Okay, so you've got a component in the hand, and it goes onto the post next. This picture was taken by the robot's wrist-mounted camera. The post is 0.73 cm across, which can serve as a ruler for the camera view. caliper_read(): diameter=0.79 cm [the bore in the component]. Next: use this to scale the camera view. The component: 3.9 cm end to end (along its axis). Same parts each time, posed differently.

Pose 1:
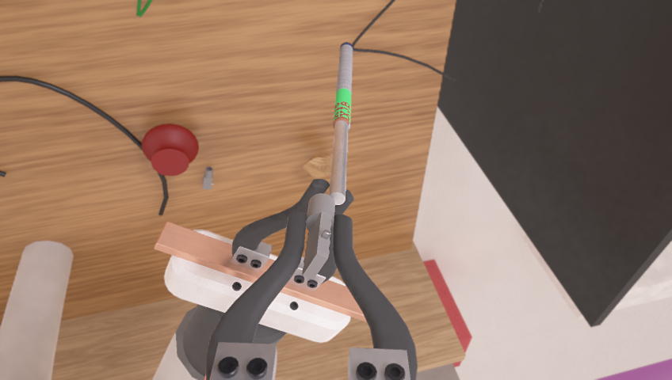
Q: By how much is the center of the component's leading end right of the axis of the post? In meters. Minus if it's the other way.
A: -0.0062
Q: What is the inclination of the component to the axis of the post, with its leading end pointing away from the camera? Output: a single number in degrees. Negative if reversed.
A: 6
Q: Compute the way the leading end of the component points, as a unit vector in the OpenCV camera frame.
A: [0.04, -0.55, 0.83]
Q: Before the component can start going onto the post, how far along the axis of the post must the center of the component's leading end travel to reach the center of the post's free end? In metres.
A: 0.0018 m

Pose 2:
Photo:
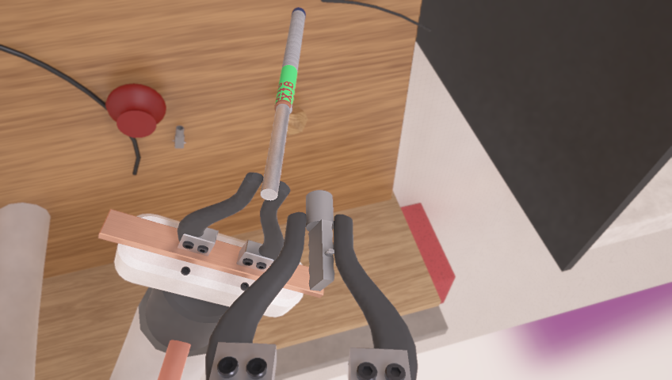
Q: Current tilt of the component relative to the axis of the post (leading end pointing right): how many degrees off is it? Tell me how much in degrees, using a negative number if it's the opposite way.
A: -5
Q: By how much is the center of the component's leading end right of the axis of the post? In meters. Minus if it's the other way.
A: 0.0211
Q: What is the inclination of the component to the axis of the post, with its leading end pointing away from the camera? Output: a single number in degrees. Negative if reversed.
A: -10
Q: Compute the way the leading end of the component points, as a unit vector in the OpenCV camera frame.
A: [-0.05, -0.84, 0.54]
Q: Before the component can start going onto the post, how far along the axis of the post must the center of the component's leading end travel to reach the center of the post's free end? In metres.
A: 0.0012 m
